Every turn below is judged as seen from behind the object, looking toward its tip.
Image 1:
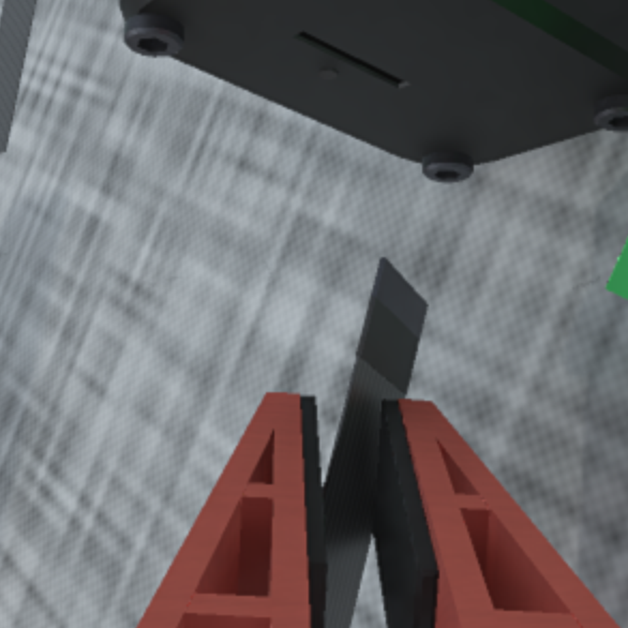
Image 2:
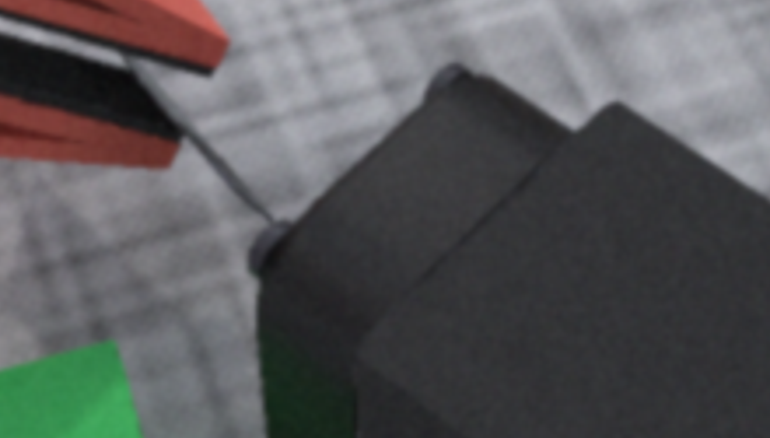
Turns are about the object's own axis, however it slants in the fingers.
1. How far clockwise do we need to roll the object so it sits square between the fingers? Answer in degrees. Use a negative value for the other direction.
24
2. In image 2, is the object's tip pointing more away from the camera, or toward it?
toward
